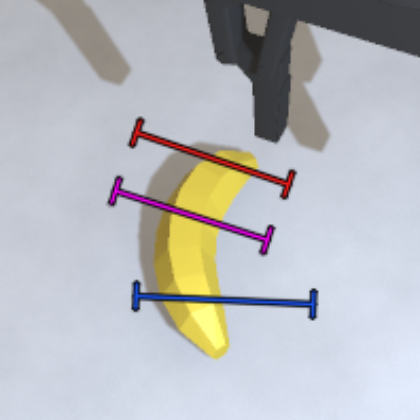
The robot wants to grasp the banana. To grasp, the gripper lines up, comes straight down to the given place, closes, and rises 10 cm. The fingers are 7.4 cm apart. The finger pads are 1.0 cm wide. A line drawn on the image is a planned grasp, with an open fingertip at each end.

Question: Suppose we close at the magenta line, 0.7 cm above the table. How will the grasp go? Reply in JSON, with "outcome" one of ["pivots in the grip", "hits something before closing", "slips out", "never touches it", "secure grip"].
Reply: {"outcome": "secure grip"}
